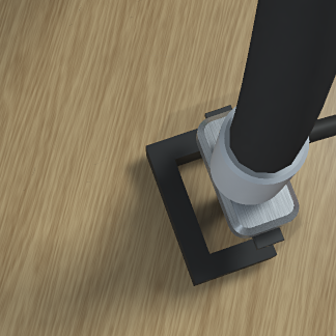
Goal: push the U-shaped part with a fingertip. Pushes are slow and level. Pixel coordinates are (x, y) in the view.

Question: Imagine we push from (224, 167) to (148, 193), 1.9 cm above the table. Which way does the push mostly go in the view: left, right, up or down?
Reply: left

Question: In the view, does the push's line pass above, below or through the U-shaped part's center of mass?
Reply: Above it

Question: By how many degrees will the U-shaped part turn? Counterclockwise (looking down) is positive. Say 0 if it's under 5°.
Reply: 21
